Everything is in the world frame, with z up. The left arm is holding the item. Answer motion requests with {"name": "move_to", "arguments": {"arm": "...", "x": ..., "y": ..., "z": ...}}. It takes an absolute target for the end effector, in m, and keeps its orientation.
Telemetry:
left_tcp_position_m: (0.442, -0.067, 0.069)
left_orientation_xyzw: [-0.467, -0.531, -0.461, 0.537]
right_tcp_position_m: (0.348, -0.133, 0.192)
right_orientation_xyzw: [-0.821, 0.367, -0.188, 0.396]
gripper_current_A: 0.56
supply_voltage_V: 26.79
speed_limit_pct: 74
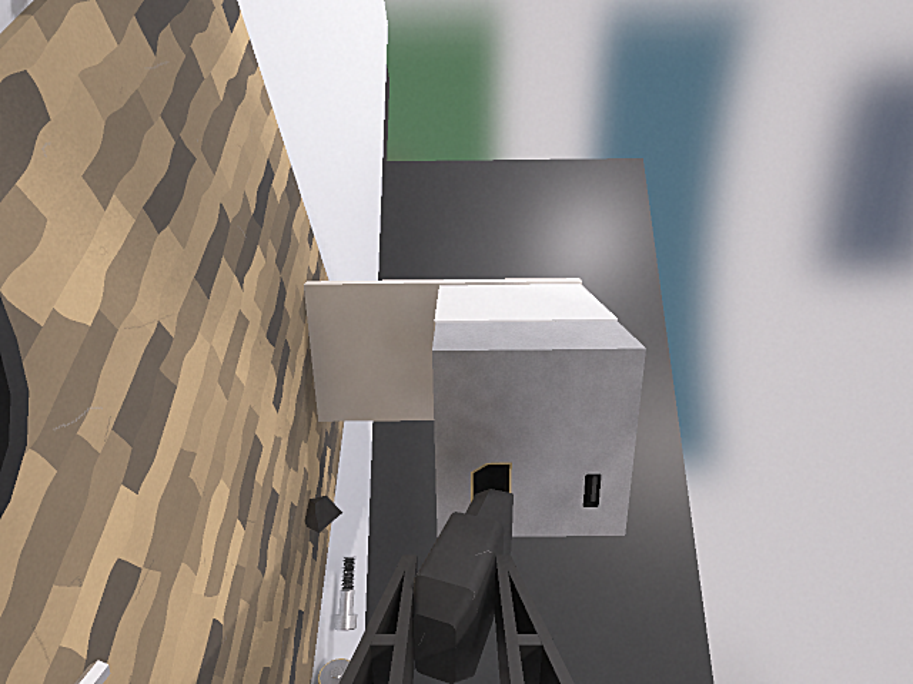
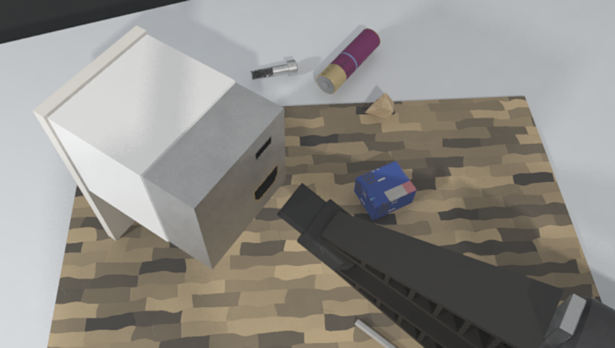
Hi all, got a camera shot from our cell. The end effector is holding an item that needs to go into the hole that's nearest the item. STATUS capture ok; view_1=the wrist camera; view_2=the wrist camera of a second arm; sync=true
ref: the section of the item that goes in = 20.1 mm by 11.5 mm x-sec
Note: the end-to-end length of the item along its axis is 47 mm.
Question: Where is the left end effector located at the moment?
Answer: (0.442, -0.067, 0.069)
